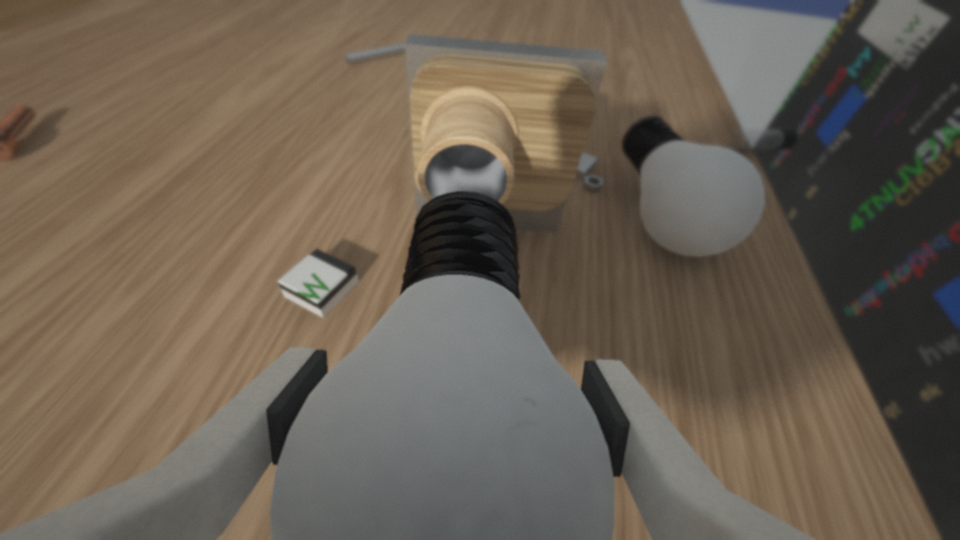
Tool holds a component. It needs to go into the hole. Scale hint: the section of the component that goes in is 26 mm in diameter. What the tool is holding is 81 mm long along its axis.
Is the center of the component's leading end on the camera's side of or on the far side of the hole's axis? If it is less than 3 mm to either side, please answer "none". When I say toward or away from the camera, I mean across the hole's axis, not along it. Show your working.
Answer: Leading end at [465, 229], hole at [465, 181]
Gap along the axis ≈ 33.3 mm
Pushed straight in, it lands at [470, 155]
Its miss has a component of 26.3 px towards the camera
Scale that way ≈ 2.7 px/mm
Offset = 26.3 / 2.7 = 9.7 mm
Answer: camera's side
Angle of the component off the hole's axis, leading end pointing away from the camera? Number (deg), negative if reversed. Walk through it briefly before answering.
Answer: If it were straight, the component would be seen about 43° from end-on
It's seen about 43° from end-on
Its back end leans 43 - 43 = 0°
Answer: 0
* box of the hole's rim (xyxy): [424, 144, 507, 212]
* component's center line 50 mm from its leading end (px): [451, 435]
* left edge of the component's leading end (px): [418, 225]
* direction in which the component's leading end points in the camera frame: [0.02, -0.75, 0.66]
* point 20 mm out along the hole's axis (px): [462, 222]
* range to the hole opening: 13.1 cm
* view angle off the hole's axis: 36°
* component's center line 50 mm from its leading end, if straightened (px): [451, 435]
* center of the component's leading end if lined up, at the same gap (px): [460, 255]
